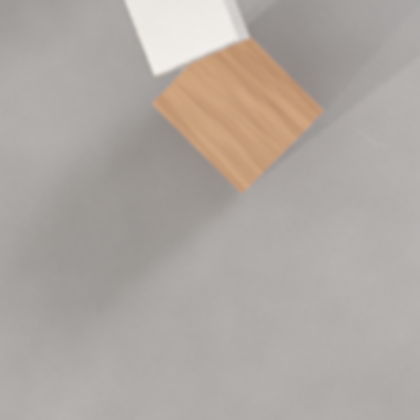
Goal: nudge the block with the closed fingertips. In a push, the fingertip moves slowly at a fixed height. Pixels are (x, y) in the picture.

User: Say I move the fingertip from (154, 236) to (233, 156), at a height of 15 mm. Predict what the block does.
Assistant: It slides, and turns counterclockwise by about 5° (seen from above).
